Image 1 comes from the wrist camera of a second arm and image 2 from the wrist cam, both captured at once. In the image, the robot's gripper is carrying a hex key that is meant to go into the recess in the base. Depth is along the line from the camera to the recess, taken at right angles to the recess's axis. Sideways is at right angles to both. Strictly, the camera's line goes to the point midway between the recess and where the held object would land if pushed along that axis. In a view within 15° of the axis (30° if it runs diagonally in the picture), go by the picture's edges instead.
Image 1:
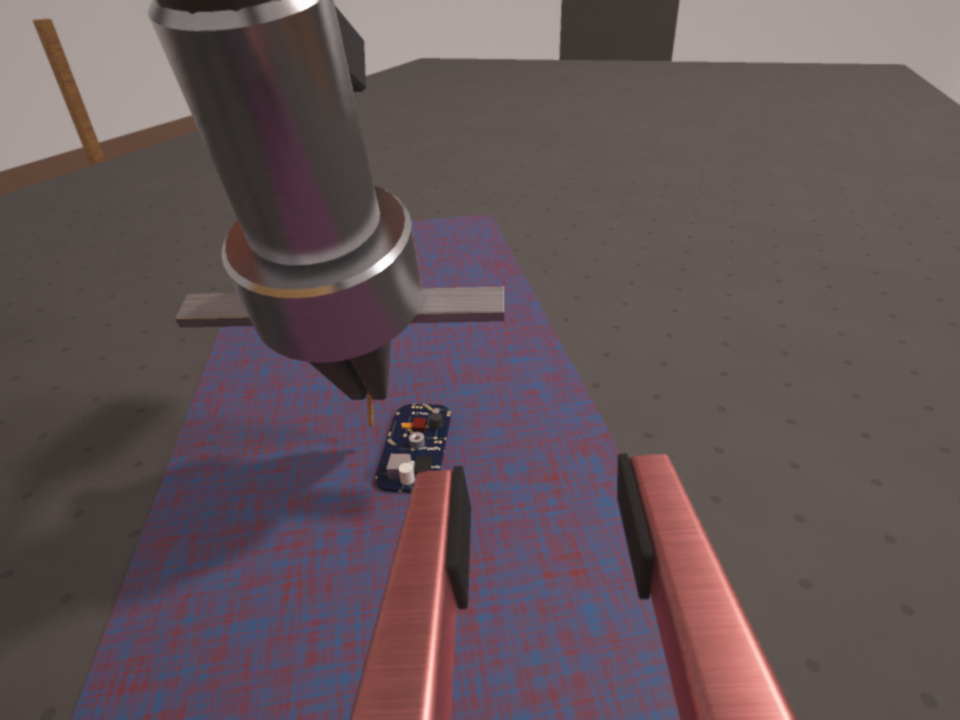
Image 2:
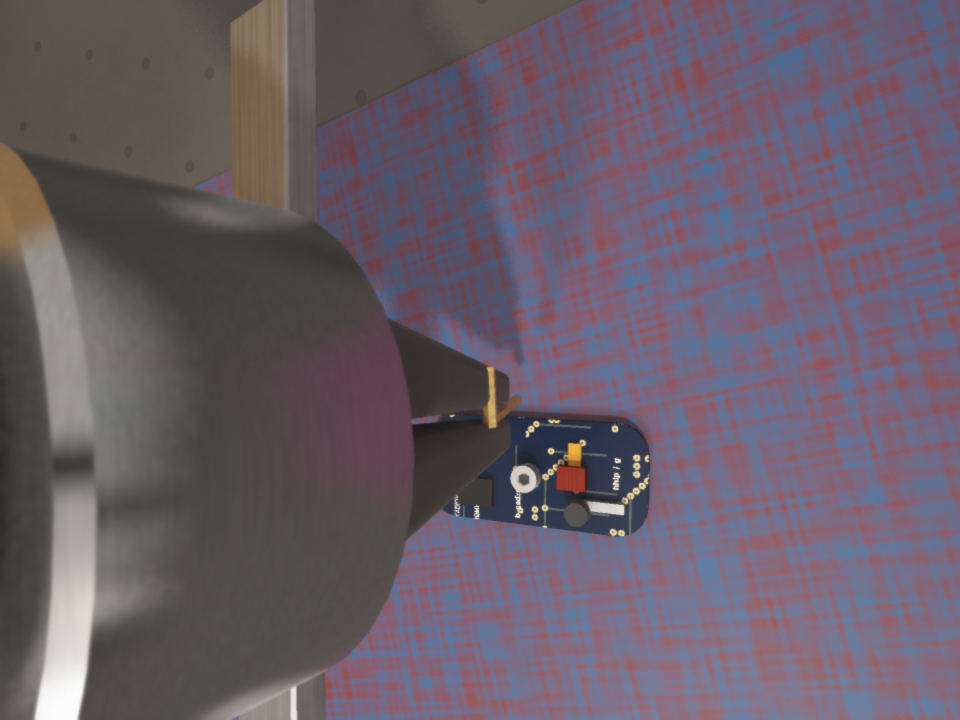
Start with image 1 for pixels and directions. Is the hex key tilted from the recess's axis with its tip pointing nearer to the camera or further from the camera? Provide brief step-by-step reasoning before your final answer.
Tip at (370, 425)
10 mm back along its center line: (370, 407)
If it were straight, that would be at (368, 409)
The difference has a component of 1.5 px further from the camera
At about 1.24 px/mm, that's 1.5 / 1.24 = 1.2 mm
Its back end leans asin(1.2 / 10) = 7° that way, so its tip points nearer to the camera
Final answer: nearer

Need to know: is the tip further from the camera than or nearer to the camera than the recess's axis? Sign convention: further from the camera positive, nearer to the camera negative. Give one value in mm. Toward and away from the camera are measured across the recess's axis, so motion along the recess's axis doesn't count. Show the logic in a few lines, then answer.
Image 1: tip at (370, 425), recess at (416, 437)
Image 2: tip at (516, 399), recess at (523, 479)
Let g be the gap along the axis, d the offset away from image 1's camera, and s the offset to the right in image 1
s ≈ -21.5 mm
In image 1 it looks 9.1 mm out along the axis: 0.76 g + 0.65 d + 0.03 s = 9.1
In image 2 it looks -9.3 mm out along the axis: 0.36 g - 0.89 d + 0.27 s = -9.3
Solving: g = 7.0 mm, d = 6.8 mm
Final answer: 6.8

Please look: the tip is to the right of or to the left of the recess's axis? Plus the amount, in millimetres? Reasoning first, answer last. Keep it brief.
Tip at (370, 425), recess at (416, 437)
Gap along the axis ≈ 7.1 mm
Pushed straight in, it lands at (372, 435)
Its miss has a component of 43.0 px to the left
Scale that way ≈ 2.0 px/mm
Offset = 43.0 / 2.0 = 21.5 mm
Final answer: left, 21.5 mm

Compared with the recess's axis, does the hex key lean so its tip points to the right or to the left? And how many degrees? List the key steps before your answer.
Tip at (370, 425)
10 mm back along its center line: (370, 407)
If it were straight, that would be at (368, 409)
The difference has a component of 2.2 px to the right
At about 2.07 px/mm, that's 2.2 / 2.07 = 1.1 mm
Its back end leans asin(1.1 / 10) = 6° that way, so its tip points to the left
Final answer: left, 6 degrees
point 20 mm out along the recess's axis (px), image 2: (497, 494)
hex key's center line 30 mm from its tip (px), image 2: (492, 418)
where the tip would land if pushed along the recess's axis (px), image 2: (524, 397)

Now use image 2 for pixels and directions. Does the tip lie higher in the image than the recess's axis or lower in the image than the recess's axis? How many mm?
higher, 20.5 mm

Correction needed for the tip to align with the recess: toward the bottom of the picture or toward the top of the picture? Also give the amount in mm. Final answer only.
down, 20.5 mm
